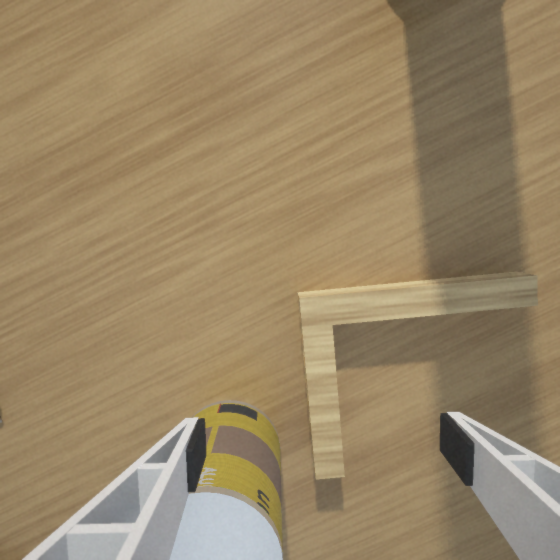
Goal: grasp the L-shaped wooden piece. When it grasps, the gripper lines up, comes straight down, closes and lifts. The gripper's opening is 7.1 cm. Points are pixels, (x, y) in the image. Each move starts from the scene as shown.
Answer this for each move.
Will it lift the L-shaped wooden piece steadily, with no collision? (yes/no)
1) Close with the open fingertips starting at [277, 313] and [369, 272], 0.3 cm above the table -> no
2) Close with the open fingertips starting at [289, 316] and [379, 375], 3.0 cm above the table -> no
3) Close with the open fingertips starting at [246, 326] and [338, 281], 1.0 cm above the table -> no
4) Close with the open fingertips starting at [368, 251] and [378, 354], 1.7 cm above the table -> yes
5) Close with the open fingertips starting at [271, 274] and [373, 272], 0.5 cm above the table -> no
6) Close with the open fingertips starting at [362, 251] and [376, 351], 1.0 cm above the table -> yes
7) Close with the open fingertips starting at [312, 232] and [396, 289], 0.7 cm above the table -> no
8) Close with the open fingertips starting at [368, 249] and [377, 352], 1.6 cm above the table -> yes
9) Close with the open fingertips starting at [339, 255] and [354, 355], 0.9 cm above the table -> yes
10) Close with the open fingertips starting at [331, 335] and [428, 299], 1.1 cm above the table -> no
